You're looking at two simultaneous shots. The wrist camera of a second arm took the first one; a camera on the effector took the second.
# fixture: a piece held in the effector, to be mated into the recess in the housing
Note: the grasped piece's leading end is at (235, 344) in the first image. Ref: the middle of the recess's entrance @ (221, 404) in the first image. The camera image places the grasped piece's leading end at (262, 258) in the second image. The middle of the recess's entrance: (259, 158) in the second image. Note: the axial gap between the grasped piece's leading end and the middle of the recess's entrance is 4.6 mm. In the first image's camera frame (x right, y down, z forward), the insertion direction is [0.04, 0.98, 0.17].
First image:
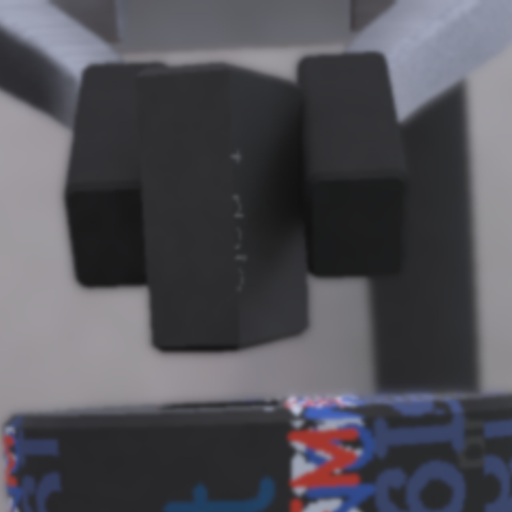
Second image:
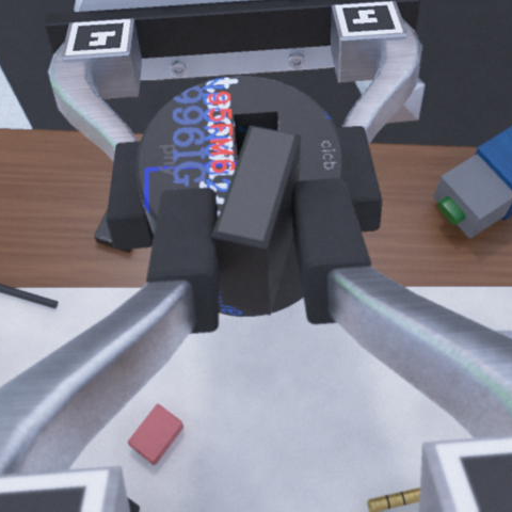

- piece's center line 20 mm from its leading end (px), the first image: (224, 99)
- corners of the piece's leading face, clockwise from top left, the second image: (258, 209), (294, 216), (267, 312), (228, 303)
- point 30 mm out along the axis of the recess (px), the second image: (253, 51)
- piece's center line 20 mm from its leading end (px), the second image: (258, 189)
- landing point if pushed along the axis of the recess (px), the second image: (263, 269)
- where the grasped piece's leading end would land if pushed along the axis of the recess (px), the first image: (237, 398)

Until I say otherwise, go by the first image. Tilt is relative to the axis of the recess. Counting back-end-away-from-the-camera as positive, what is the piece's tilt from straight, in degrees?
-5 degrees

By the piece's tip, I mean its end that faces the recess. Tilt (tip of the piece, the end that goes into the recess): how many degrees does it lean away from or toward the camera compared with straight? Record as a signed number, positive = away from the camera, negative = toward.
5°

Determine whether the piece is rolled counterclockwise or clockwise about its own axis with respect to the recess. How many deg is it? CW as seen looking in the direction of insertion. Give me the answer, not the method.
clockwise, 18°

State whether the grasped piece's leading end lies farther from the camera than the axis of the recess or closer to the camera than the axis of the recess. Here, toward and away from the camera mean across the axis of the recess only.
farther

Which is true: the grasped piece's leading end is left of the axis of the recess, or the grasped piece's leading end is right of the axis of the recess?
right

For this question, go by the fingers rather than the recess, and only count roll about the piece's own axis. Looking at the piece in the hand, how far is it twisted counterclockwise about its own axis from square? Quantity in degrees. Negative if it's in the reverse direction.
-18

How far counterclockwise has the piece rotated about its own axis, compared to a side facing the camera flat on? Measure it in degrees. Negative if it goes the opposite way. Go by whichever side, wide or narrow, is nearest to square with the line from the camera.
-20
